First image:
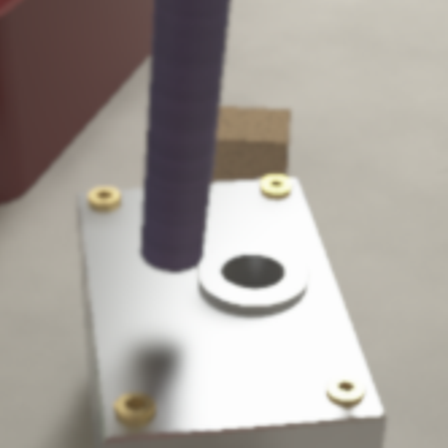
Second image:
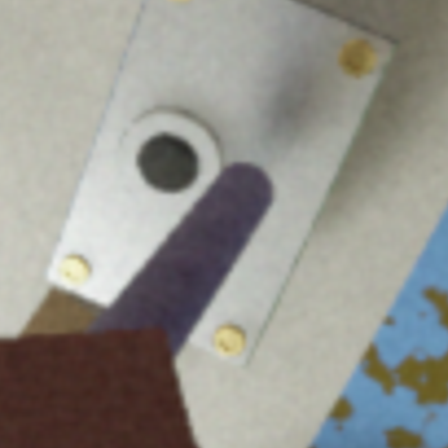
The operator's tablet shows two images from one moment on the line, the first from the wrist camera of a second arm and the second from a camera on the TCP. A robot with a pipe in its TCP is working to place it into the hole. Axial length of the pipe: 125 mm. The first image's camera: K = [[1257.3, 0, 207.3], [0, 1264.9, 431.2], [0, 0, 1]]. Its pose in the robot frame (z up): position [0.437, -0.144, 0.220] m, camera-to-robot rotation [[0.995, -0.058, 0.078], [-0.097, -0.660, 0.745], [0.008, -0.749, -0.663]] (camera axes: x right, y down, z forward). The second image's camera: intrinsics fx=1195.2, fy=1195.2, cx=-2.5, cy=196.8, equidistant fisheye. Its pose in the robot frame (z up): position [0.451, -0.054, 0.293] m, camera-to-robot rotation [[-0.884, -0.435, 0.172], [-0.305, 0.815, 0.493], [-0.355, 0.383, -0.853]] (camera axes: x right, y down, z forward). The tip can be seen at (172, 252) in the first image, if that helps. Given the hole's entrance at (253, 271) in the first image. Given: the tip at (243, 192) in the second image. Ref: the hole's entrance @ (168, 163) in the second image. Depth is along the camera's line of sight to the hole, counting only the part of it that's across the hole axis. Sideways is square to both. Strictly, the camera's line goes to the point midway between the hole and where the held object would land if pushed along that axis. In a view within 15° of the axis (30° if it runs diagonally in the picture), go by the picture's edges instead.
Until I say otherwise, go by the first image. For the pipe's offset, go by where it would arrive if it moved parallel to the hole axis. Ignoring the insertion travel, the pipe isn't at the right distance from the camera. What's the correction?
Move it farther from the camera.

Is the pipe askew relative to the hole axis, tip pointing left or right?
Left

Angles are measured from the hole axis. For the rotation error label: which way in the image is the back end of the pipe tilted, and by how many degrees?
Right, 4°

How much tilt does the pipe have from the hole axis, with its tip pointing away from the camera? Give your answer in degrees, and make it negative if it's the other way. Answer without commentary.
6

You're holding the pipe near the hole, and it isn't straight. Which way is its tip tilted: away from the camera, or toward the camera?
away
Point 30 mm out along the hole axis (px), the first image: (259, 113)
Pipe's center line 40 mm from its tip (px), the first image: (189, 34)
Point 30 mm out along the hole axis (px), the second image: (125, 230)
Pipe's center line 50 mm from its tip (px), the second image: (173, 289)
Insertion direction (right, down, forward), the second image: [0.35, -0.38, 0.85]
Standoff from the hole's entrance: 8 mm
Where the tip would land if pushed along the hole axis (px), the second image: (251, 175)
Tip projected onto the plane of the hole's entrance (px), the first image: (172, 292)
